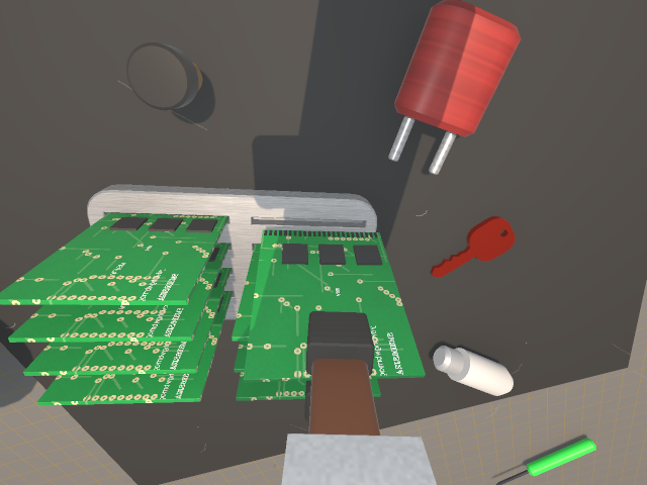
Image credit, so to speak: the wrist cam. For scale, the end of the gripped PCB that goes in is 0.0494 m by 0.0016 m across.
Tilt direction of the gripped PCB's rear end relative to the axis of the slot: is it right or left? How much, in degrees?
Left, 1 degree

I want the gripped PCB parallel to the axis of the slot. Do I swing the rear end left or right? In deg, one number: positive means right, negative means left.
1

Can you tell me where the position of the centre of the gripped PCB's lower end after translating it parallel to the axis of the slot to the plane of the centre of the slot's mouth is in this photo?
[320, 222]

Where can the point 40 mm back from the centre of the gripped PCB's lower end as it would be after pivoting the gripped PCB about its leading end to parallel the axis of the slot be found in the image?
[330, 286]

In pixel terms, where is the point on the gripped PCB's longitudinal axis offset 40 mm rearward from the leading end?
[329, 307]

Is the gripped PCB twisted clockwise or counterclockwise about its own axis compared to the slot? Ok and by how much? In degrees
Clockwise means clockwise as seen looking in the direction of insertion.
0 degrees

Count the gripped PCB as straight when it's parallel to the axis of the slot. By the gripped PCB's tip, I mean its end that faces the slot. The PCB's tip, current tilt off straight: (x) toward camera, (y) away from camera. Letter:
x

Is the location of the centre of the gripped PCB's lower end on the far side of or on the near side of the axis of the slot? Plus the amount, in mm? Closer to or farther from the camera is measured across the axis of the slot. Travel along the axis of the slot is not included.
Far side, 0.5 mm

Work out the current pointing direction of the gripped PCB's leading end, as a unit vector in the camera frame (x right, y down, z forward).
[-0.08, -0.62, 0.78]

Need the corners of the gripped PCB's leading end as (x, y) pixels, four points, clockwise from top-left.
[264, 229], [378, 232], [377, 235], [264, 232]

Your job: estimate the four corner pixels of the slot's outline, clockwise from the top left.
[251, 217], [366, 221], [365, 228], [251, 224]

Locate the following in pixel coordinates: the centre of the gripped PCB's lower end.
[322, 232]

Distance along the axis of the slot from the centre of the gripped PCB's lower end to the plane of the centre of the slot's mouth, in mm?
10.1 mm

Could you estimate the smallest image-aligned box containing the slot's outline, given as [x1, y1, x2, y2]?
[251, 217, 366, 228]
